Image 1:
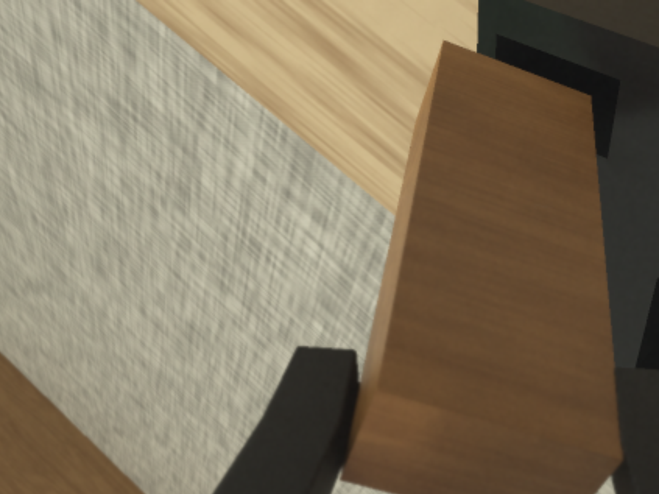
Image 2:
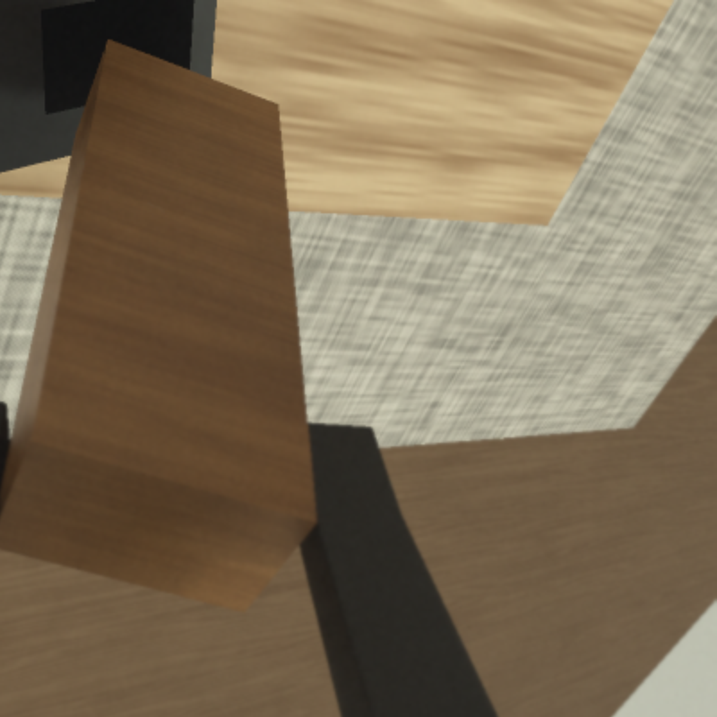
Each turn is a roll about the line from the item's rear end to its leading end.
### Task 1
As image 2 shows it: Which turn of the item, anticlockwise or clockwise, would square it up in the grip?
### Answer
Anticlockwise

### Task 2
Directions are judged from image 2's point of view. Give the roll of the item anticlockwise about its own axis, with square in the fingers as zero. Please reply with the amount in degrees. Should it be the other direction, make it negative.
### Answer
-18

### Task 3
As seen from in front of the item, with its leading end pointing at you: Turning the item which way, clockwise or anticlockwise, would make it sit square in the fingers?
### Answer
Clockwise

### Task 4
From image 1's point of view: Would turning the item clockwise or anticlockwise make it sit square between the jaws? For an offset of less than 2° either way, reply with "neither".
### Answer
Anticlockwise
